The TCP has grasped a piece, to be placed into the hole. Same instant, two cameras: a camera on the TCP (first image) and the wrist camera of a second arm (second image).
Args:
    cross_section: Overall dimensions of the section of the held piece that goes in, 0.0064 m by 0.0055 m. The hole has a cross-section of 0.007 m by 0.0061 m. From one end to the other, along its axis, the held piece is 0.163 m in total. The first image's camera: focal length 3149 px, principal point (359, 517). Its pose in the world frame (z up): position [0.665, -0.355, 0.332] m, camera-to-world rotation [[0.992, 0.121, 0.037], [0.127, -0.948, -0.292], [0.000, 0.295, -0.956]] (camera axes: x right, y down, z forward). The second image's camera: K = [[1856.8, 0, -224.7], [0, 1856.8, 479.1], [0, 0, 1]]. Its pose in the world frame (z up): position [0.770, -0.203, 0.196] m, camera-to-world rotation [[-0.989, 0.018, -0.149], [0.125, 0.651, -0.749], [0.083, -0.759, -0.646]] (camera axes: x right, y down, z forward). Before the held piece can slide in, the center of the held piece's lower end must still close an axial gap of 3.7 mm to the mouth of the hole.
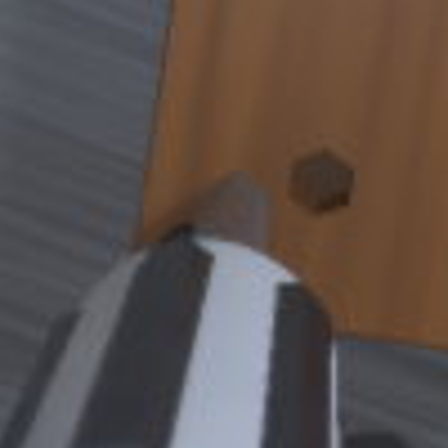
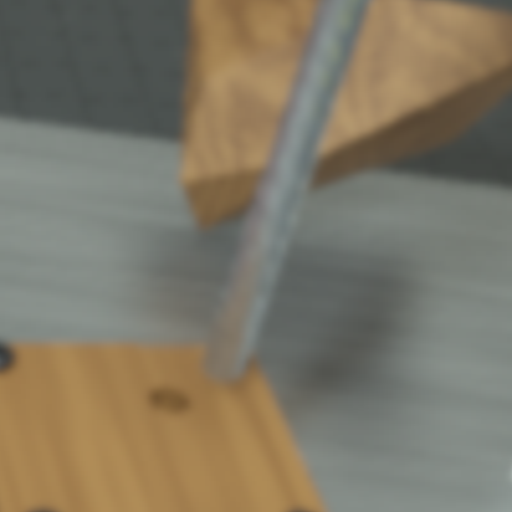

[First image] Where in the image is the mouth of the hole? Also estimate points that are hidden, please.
(320, 182)
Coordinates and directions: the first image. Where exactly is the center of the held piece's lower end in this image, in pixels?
(236, 202)
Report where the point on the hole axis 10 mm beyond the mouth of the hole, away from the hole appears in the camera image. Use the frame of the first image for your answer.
(319, 203)
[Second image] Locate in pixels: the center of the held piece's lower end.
(220, 371)
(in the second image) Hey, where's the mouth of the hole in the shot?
(169, 400)
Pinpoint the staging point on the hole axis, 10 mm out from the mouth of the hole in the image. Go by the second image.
(184, 347)
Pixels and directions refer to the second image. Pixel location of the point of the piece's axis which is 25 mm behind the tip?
(264, 239)
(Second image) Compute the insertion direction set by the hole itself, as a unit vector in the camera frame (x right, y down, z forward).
[-0.08, 0.76, 0.65]
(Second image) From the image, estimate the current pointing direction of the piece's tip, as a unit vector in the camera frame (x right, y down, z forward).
[-0.09, 0.72, 0.69]
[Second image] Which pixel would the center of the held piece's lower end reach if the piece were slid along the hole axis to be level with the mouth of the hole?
(214, 390)
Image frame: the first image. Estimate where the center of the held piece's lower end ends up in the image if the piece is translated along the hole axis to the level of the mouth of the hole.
(237, 195)
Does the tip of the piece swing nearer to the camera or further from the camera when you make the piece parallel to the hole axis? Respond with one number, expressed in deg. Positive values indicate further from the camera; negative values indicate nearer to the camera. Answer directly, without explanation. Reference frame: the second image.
-3
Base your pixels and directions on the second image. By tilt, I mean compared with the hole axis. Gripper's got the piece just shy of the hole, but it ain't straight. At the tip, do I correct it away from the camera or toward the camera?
Toward
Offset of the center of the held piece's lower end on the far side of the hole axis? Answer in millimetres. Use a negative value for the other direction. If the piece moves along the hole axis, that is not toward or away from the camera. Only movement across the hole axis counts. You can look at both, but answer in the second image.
+6
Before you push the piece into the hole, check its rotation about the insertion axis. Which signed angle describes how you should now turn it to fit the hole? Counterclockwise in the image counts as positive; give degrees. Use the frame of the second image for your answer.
-10°
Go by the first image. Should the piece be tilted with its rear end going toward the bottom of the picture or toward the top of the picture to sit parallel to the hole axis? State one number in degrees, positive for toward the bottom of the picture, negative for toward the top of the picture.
+4
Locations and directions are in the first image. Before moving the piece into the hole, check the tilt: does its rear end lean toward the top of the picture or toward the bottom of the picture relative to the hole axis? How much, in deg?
4° up
